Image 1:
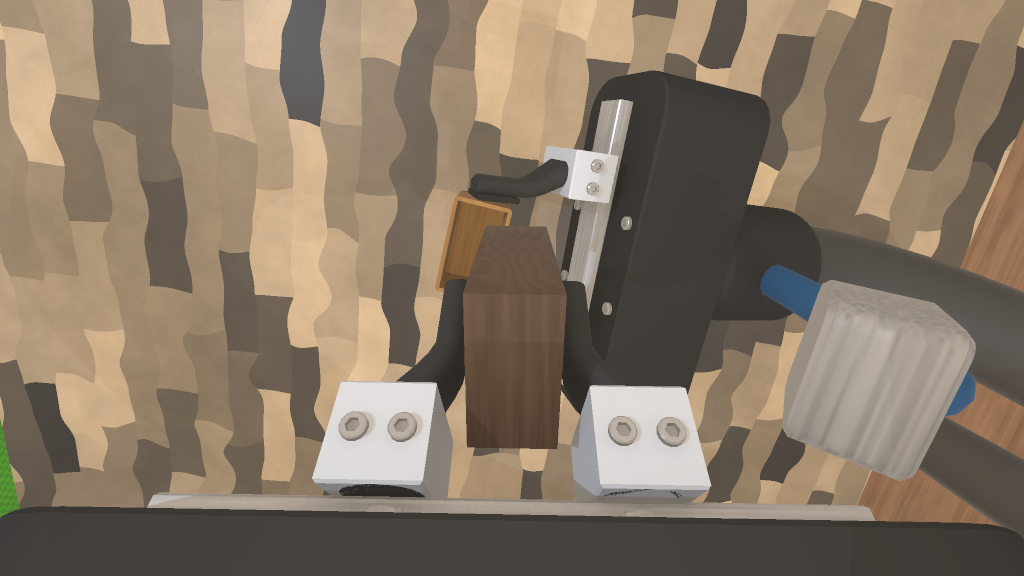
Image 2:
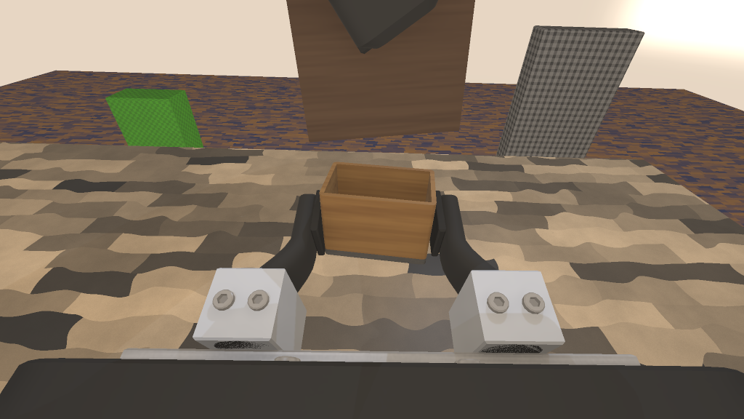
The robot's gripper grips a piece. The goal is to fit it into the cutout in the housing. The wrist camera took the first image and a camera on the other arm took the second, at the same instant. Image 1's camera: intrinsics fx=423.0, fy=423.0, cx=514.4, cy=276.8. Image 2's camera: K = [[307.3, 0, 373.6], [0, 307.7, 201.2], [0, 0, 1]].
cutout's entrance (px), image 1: (472, 250)
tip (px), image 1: (515, 278)
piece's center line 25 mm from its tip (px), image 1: (514, 312)
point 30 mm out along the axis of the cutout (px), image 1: (468, 273)
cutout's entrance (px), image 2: (380, 181)
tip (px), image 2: (380, 122)
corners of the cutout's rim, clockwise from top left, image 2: (336, 163), (430, 171), (431, 202), (323, 192)
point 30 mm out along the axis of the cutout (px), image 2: (384, 84)
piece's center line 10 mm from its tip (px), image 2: (379, 77)
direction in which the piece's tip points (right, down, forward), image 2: [0.04, 0.83, 0.55]
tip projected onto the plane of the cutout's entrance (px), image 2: (376, 208)
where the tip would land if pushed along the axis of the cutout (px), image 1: (511, 258)
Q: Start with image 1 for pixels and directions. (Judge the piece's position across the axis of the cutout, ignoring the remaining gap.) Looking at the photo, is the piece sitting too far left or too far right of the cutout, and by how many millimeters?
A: Too far right, 14 mm
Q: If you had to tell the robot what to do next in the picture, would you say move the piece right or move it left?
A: I'd say move it left.
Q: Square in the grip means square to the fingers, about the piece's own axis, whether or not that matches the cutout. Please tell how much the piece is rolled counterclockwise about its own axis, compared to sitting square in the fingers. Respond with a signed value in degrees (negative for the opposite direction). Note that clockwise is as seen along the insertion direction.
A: 0.0
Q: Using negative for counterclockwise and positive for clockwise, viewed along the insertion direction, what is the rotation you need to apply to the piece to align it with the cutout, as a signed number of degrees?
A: +13.5°
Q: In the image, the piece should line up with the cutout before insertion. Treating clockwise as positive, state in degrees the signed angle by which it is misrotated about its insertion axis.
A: -13.5°
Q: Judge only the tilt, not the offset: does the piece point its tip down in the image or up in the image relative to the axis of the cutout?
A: up
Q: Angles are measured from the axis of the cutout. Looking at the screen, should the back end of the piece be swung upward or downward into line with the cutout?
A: upward
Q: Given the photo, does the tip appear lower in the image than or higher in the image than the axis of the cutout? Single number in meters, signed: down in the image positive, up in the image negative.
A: 0.003
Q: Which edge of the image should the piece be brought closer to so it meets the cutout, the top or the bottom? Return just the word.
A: top
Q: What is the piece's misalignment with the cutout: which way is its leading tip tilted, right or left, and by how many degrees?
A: Right, 3.2 degrees
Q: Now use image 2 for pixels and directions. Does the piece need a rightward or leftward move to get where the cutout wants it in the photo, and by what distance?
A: Rightward, 1 mm
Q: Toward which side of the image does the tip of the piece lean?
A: Right
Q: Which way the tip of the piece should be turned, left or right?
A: It should be turned to the left.
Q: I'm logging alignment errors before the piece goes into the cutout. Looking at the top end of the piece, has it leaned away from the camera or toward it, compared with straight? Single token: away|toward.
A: away
